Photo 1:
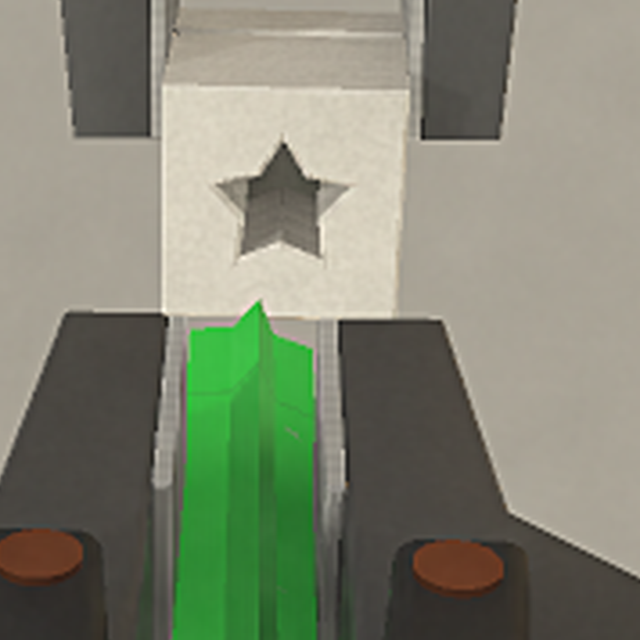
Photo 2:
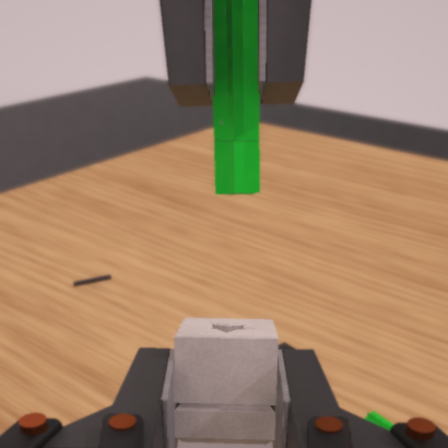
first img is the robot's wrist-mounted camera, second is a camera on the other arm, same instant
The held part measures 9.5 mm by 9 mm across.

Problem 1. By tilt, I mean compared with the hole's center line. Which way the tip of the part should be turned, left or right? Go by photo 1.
It should be turned to the right.
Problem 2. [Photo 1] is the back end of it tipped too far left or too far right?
right
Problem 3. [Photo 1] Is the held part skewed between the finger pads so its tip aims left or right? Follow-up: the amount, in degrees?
0°
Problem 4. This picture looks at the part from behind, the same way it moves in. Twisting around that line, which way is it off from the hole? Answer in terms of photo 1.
Clockwise.
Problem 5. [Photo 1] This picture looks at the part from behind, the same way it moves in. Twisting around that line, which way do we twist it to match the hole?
Counterclockwise.
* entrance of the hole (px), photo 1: (281, 208)
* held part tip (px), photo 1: (247, 356)
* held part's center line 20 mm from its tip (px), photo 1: (246, 493)
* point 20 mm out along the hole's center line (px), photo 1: (275, 305)
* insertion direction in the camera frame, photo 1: [0.08, -0.47, 0.88]
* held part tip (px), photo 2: (238, 193)
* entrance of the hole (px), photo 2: (227, 326)
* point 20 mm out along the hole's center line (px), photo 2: (228, 234)
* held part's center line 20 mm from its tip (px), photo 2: (237, 92)
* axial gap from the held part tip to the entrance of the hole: 28 mm
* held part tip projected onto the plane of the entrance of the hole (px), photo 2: (235, 326)
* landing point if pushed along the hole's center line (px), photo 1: (260, 211)
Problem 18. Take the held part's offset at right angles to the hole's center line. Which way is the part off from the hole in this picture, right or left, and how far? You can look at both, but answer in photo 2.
Right, 2 mm
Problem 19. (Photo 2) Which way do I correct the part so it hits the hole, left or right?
left
